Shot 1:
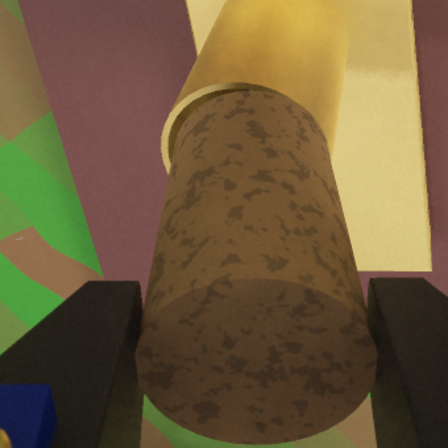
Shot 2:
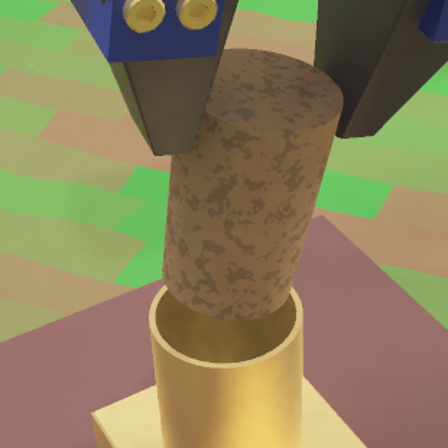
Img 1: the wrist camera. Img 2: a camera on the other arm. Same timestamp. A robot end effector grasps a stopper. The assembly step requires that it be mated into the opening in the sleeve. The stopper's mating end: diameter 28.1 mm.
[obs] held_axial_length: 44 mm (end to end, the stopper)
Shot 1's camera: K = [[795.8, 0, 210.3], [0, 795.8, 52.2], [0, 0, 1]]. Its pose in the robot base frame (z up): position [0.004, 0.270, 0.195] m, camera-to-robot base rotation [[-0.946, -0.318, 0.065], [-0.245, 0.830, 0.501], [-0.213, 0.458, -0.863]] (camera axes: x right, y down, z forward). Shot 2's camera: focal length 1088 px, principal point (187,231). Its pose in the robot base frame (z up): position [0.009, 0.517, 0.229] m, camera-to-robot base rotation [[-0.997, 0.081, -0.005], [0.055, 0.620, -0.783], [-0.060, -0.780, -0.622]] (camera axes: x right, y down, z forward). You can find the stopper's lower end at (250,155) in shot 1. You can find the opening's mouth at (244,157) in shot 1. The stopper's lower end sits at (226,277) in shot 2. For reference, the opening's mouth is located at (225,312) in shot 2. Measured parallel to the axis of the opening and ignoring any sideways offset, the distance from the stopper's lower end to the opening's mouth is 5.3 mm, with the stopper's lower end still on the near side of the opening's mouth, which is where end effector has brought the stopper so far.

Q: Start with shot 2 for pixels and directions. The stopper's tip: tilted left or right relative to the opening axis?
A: Left
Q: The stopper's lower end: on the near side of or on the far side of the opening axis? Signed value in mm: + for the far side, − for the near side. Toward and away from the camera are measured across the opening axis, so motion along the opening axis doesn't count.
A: 4.7
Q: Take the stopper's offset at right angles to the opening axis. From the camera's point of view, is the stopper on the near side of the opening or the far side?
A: The far side.
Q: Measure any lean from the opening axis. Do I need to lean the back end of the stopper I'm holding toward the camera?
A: Yes.
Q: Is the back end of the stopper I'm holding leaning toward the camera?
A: No.
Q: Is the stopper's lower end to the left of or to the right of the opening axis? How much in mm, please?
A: Right, 0.5 mm
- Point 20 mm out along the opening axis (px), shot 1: (222,229)
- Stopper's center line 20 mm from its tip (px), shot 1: (252,235)
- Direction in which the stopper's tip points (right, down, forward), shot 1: [0.03, -0.48, 0.88]
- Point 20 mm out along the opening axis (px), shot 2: (221,235)
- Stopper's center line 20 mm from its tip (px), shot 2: (241,196)
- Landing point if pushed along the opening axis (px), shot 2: (227,296)
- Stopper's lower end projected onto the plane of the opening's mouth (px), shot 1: (255,138)
